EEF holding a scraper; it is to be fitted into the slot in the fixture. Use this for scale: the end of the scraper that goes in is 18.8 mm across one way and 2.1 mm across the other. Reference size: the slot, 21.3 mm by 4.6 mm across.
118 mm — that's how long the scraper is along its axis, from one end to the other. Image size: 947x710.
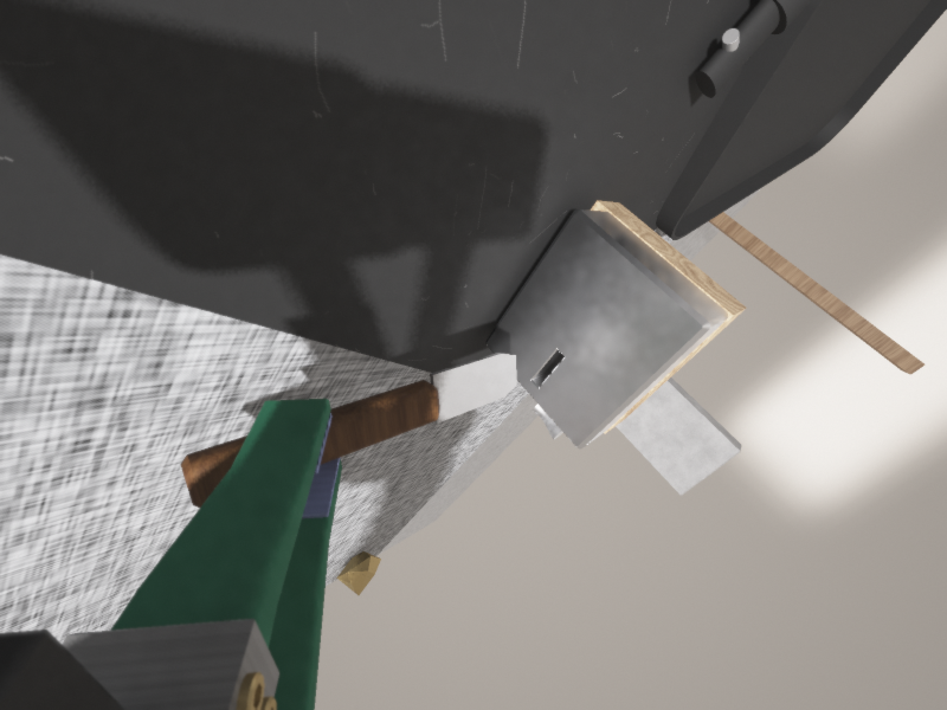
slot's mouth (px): [547, 369]
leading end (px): [515, 370]
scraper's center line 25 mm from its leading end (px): [466, 387]
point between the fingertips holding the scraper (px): [305, 437]
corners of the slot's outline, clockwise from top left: [556, 350], [563, 357], [538, 387], [531, 380]
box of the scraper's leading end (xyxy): [514, 354, 516, 385]
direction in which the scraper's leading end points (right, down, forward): [0.79, -0.24, 0.56]
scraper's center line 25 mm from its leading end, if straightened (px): [476, 385]
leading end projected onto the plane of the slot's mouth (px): [551, 356]
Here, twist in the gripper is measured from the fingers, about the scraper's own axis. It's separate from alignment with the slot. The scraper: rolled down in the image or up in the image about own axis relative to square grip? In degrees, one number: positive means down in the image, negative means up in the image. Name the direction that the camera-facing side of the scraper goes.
-15
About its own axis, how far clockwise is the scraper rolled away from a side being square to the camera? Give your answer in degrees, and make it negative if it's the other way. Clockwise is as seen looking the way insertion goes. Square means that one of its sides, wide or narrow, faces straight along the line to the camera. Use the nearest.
27
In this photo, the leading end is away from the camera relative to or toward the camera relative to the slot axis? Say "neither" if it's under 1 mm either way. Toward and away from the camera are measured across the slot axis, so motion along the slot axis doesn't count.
toward
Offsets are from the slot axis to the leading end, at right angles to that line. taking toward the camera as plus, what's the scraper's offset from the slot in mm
+5.1 mm
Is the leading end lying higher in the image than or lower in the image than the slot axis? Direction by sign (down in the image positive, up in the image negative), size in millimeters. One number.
-4.7
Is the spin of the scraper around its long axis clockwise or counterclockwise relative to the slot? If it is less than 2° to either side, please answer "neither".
counterclockwise
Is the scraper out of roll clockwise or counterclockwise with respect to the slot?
counterclockwise
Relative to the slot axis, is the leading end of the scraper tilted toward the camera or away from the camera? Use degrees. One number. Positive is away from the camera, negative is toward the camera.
-13
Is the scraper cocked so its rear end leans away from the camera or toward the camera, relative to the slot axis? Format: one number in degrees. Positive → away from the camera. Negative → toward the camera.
13
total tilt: 13°
